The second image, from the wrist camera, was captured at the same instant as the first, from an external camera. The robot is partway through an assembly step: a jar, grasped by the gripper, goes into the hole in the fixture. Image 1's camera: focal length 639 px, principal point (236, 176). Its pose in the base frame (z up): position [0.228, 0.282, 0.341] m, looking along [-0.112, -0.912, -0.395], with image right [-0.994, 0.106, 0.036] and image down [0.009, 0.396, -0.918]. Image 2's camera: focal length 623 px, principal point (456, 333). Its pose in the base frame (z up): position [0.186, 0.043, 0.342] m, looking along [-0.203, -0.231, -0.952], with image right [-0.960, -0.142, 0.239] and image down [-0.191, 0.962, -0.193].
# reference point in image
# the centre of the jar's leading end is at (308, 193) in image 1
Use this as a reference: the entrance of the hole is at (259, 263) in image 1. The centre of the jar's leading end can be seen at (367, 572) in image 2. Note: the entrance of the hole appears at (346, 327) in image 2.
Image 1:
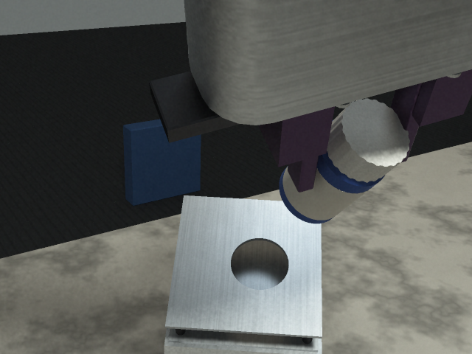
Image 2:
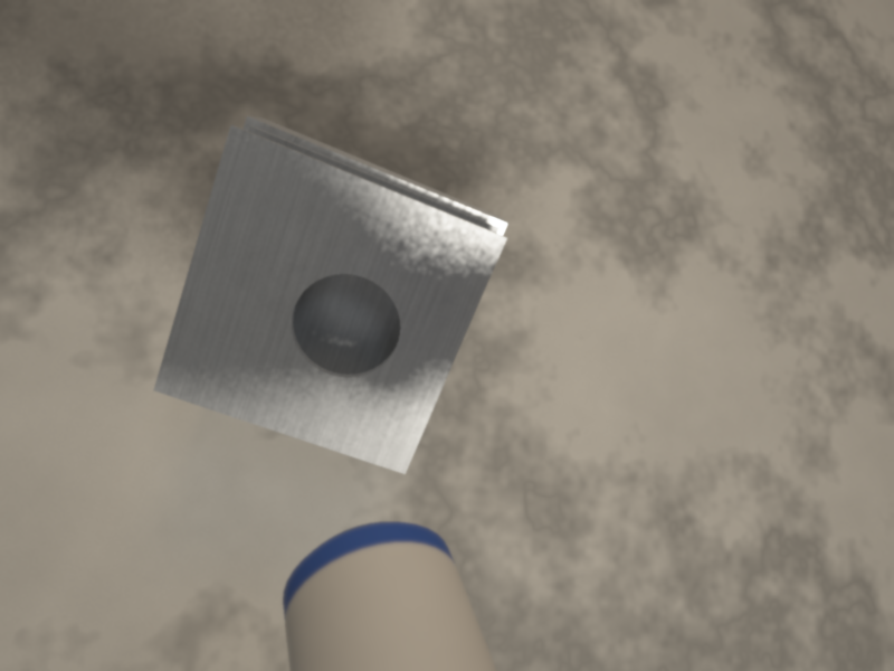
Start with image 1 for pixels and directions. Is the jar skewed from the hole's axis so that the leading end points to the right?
No
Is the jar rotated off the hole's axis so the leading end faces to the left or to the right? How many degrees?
Left, 20.9°
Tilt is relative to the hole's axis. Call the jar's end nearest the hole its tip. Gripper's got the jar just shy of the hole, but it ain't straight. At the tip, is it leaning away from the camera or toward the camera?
Away
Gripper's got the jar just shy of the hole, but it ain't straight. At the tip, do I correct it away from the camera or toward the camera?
Toward
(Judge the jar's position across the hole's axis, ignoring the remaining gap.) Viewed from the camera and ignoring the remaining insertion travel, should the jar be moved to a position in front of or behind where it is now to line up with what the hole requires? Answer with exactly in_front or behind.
behind
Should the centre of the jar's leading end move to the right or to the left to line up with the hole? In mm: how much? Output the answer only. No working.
Left, 18 mm
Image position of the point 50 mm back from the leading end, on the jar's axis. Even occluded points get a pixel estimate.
(374, 133)
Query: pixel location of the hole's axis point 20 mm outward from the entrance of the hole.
(261, 243)
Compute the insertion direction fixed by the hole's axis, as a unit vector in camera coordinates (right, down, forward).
[0.00, 0.59, 0.81]
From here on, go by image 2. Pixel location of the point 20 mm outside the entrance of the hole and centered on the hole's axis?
(336, 351)
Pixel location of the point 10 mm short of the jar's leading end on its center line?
(381, 628)
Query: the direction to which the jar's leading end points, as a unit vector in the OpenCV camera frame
[-0.32, -0.52, 0.79]
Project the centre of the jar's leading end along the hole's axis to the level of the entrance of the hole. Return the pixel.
(391, 382)
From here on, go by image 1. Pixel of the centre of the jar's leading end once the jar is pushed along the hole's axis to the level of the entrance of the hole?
(293, 285)
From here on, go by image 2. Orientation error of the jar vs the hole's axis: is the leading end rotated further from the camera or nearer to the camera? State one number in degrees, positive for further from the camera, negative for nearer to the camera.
-10.7
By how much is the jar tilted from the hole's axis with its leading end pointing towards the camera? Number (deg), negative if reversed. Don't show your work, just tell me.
10.7
